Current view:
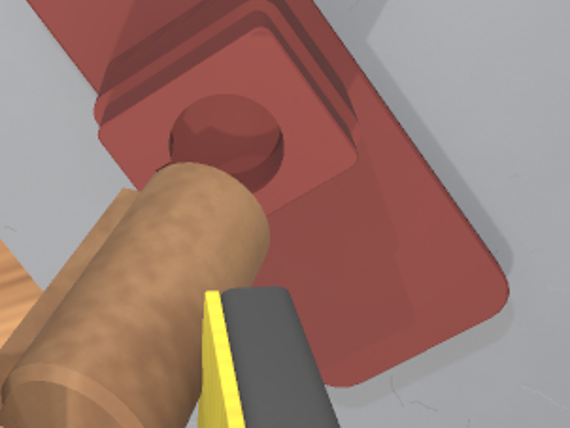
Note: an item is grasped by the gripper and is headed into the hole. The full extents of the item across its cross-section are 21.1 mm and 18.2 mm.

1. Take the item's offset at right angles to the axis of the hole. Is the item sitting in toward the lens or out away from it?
in
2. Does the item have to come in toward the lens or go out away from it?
out
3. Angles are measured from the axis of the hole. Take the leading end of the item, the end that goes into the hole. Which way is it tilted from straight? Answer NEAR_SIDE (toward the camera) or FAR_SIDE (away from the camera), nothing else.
NEAR_SIDE
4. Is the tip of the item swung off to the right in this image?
Yes.
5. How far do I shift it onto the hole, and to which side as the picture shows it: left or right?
3.0 mm to the right
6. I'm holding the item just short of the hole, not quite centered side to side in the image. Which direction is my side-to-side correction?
Rightward.
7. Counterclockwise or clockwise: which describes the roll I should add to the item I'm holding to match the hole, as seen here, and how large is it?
Counterclockwise, 34°.
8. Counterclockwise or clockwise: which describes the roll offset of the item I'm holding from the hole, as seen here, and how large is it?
Clockwise, 34°.
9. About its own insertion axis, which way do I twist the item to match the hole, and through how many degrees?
Counterclockwise, through 34 degrees.
